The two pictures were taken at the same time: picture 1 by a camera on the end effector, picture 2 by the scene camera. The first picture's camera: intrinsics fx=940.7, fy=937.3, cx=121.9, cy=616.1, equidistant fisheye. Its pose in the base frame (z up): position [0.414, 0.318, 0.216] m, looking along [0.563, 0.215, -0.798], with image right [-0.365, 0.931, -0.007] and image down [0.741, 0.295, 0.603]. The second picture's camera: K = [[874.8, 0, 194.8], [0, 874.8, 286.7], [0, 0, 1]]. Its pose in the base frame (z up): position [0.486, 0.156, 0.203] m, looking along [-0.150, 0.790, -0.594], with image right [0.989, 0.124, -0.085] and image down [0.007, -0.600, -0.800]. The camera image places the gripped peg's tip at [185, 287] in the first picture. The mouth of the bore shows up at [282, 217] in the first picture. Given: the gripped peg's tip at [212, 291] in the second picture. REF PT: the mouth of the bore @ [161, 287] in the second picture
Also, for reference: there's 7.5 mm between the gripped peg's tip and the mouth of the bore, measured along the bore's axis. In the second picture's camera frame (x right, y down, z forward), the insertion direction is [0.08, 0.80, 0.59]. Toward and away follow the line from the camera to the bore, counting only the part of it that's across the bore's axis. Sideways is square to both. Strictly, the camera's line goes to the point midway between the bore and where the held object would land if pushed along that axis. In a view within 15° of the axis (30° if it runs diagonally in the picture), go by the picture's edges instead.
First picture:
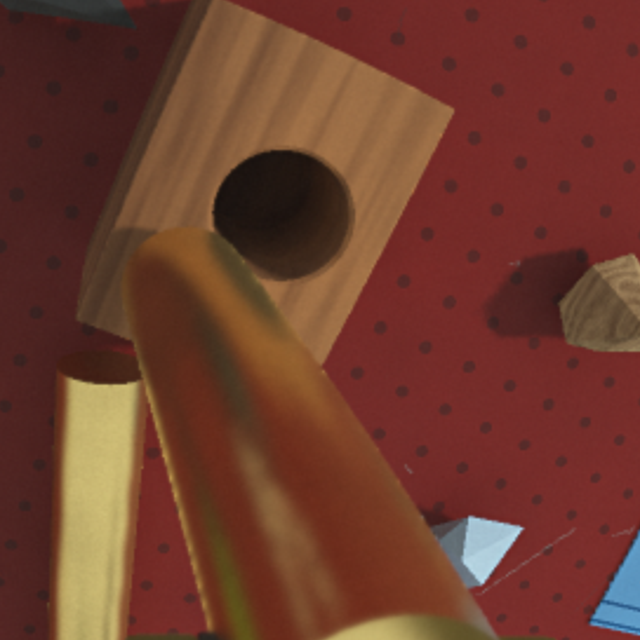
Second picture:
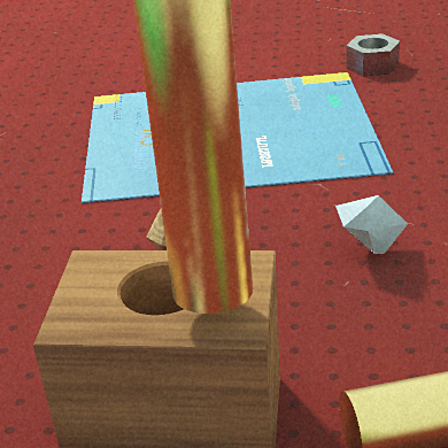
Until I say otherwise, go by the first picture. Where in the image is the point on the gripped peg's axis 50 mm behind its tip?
[242, 408]
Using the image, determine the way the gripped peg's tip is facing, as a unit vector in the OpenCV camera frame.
[-0.08, -0.61, 0.79]
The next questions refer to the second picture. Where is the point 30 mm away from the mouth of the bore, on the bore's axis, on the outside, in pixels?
[149, 198]
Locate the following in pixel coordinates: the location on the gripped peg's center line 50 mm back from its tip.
[194, 116]
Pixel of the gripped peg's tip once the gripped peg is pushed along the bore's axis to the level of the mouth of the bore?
[214, 312]
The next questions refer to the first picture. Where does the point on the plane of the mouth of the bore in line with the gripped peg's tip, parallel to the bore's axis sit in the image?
[182, 275]
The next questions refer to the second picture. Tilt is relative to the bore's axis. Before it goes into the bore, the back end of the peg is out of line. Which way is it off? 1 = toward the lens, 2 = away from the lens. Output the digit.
2
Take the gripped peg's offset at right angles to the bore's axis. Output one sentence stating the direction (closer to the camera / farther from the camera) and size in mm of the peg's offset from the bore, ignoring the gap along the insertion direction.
The peg is 15 mm closer to the camera.
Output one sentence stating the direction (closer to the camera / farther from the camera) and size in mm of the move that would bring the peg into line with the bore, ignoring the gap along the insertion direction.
Move it 15 mm farther from the camera.
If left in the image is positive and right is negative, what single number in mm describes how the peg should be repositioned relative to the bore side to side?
+14 mm
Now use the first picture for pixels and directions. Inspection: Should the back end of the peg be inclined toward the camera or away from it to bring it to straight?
The back end should be inclined 2° toward the camera.
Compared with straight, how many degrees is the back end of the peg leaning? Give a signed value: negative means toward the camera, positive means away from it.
+2°
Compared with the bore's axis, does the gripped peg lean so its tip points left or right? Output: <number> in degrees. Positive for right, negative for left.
-5
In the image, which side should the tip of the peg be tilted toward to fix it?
Right
